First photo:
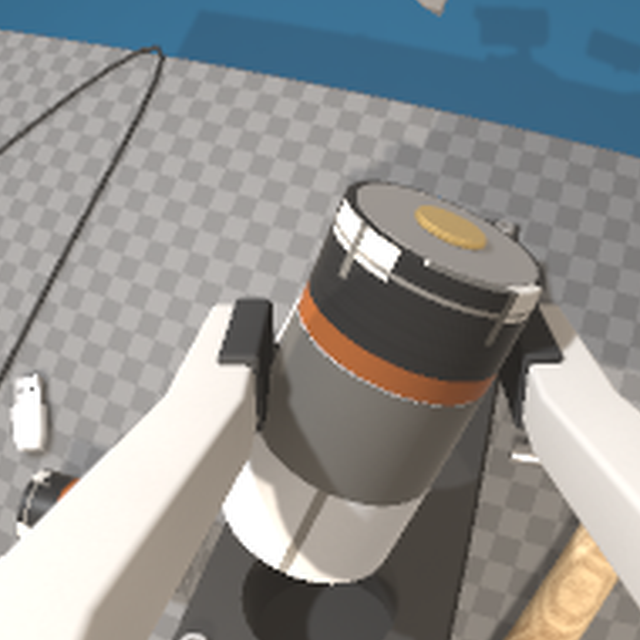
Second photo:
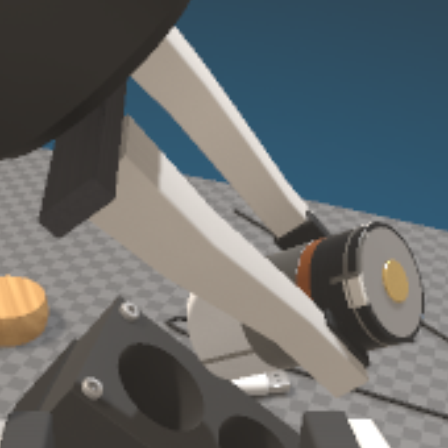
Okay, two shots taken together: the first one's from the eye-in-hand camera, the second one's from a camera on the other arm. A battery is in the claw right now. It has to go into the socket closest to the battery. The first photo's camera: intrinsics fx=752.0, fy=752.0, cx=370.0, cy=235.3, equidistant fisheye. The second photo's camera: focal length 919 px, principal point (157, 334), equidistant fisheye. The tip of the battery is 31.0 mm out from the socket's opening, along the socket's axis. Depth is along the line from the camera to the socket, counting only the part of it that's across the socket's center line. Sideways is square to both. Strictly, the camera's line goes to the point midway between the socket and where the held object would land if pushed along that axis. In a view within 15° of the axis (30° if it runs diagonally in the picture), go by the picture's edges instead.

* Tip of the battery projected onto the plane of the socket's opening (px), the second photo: (163, 384)
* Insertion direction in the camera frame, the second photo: [-0.58, 0.59, 0.56]
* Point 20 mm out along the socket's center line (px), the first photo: (316, 549)
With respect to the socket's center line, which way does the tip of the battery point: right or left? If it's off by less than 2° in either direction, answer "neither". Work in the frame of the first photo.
Left
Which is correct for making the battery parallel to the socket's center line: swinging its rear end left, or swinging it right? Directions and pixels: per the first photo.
Left
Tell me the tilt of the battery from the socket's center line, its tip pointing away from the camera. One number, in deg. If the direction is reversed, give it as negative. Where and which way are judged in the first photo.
-10
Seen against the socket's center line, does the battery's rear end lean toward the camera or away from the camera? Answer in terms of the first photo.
Away
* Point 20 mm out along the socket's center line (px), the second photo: (199, 349)
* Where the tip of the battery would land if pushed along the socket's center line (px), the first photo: (314, 592)
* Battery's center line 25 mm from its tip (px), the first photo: (357, 416)
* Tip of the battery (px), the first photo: (307, 515)
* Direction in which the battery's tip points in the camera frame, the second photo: [-0.69, 0.19, 0.70]
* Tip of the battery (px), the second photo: (223, 326)
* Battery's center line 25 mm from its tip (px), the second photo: (287, 309)
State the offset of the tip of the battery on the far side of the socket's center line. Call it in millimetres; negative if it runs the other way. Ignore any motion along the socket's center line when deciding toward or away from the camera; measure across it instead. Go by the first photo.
0.8
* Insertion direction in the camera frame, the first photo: [-0.01, 0.82, 0.57]
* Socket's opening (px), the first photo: (320, 595)
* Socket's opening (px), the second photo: (162, 386)
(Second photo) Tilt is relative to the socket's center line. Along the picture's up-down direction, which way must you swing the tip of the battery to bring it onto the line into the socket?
Downward
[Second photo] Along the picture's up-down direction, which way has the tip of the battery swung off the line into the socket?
Upward
